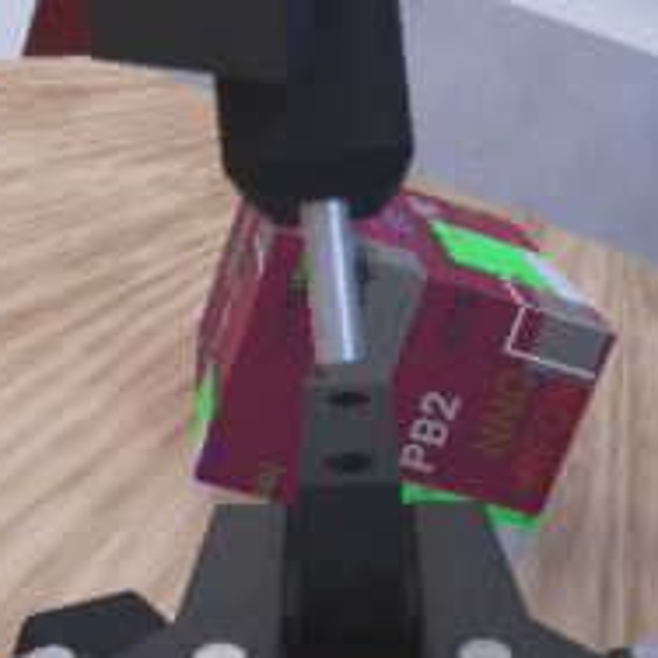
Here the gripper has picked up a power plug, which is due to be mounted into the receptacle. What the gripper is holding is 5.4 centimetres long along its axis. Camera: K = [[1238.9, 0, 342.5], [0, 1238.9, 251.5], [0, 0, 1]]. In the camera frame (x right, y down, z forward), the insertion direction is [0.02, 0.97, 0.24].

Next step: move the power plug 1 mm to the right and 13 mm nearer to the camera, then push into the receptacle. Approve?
No. That move goes the wrong way. Swing the power plug's rear end 5 degrees to the right and 18 degrees nearer to the camera, pivoting on its tip. Shift the power plug 1 mm to the right and 13 mm further from the camera. Then slide it straight in.
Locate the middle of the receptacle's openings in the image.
(348, 428)
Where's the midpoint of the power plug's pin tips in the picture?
(340, 364)
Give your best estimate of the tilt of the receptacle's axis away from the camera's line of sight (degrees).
68 degrees
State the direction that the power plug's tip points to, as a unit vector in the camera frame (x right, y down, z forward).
[0.10, 0.99, -0.06]
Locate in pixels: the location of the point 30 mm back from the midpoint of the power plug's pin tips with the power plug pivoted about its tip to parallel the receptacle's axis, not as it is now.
(335, 67)
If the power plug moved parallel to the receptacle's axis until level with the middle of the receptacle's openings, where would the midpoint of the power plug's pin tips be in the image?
(342, 475)
